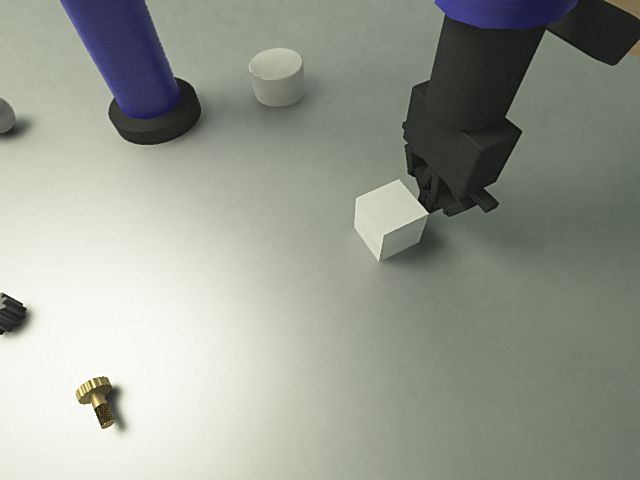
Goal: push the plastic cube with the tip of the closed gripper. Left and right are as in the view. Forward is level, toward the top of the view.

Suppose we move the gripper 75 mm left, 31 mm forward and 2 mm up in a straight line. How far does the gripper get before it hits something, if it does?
About 19 mm
